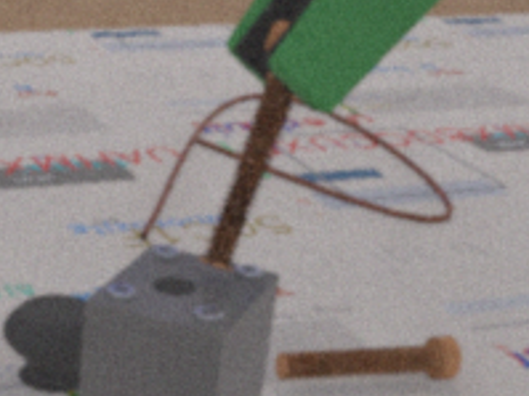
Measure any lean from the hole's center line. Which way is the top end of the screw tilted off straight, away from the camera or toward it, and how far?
Away from the camera, 21 degrees

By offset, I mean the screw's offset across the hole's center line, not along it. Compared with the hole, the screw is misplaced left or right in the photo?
Right

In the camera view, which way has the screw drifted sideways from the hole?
To the right

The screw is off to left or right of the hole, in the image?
Right

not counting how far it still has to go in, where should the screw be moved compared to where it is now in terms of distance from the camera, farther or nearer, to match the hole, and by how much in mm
nearer, 7 mm

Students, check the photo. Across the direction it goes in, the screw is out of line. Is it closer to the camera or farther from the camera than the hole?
Farther

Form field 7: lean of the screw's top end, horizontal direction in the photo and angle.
Right, 14°

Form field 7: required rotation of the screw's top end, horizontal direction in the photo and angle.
Left, 14°

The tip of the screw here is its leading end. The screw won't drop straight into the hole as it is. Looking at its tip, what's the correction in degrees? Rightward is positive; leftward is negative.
+14°
